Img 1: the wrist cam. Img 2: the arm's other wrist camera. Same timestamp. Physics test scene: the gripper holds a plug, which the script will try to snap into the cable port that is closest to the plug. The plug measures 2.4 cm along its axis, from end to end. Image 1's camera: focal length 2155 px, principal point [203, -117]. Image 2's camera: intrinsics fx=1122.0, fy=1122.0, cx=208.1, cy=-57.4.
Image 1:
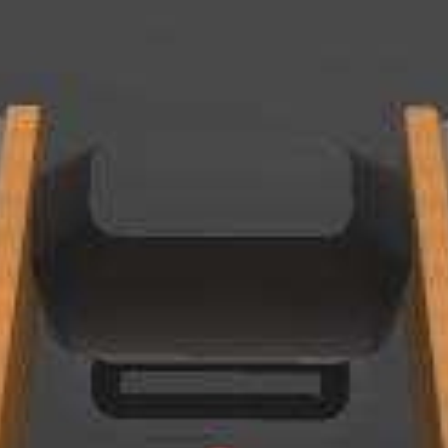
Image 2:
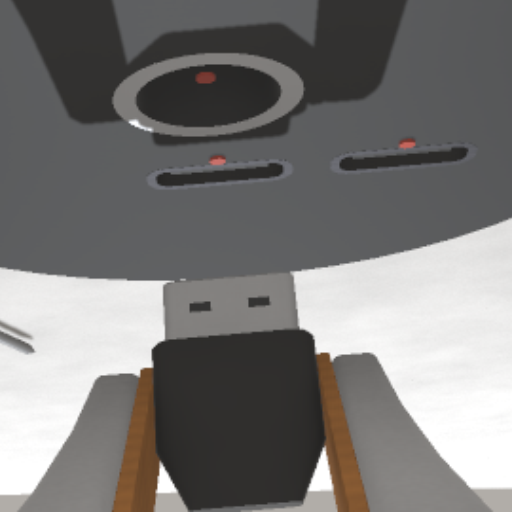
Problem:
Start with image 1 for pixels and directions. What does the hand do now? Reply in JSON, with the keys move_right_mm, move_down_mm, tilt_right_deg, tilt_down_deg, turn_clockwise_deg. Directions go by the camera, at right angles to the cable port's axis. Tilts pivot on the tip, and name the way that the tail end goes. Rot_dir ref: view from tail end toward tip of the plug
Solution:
{"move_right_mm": 0.0, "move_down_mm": -0.1, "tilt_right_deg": 0, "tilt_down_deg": 0, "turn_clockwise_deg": 0}
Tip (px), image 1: [220, 324]
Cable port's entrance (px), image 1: [220, 379]
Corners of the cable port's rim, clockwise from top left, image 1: [92, 339], [348, 341], [350, 420], [90, 418]
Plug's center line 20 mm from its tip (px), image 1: [221, 215]
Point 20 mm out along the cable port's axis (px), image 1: [221, 290]
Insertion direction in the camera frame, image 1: [0.01, 0.45, 0.89]
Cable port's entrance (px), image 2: [219, 174]
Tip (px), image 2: [228, 281]
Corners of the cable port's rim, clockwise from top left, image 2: [154, 173], [283, 161], [283, 176], [158, 187]
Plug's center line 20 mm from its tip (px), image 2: [242, 463]
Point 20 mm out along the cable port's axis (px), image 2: [232, 337]
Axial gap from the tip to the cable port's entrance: 13.5 mm
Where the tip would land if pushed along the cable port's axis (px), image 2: [219, 174]
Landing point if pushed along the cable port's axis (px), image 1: [220, 381]
